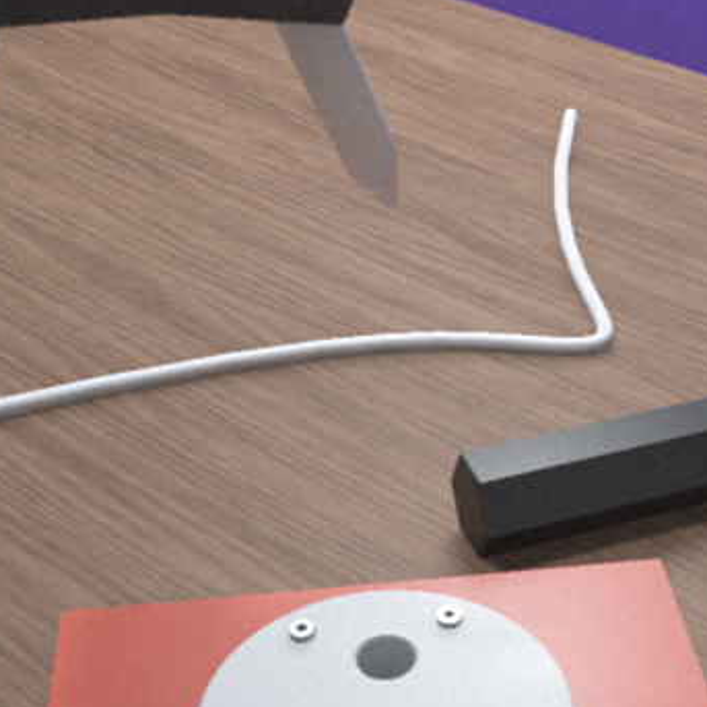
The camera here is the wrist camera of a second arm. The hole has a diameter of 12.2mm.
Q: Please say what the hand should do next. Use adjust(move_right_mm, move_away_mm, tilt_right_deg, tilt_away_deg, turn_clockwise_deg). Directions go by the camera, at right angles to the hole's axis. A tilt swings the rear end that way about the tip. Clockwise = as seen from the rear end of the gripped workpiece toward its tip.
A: adjust(-7.5, -5.3, 21, 5, 0)
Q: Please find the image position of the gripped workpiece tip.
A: [392, 205]
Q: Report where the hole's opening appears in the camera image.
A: [385, 657]
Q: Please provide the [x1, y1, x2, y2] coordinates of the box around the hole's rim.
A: [355, 636, 415, 678]
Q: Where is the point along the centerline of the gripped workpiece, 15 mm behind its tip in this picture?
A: [348, 109]
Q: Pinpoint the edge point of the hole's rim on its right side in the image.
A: [415, 655]
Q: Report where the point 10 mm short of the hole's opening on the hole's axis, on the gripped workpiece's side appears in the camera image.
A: [382, 620]
